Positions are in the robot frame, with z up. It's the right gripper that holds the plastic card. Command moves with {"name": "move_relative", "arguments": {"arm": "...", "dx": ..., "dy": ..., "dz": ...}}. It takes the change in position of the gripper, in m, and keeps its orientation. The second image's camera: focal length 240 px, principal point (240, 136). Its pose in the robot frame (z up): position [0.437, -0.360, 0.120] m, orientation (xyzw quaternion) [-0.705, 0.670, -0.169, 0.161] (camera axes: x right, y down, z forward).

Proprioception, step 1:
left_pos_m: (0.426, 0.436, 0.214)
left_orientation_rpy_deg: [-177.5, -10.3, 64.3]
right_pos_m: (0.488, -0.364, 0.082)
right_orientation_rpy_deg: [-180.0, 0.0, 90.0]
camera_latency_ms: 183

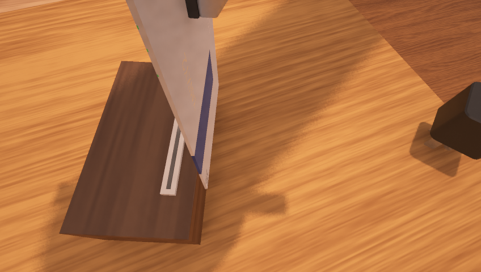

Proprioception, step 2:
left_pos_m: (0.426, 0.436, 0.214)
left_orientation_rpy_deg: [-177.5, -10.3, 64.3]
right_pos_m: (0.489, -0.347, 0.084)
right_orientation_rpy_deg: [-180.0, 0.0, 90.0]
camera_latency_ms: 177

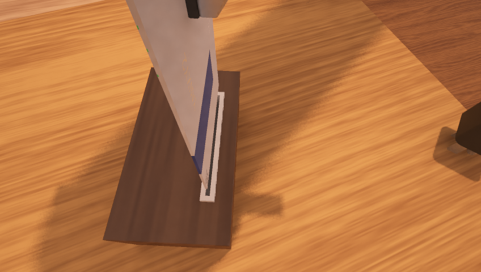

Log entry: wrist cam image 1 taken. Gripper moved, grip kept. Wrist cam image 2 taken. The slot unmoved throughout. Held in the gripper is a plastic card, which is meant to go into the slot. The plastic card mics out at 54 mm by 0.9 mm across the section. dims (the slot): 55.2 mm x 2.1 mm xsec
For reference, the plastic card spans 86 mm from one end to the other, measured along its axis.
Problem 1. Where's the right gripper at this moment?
(0.489, -0.347, 0.084)
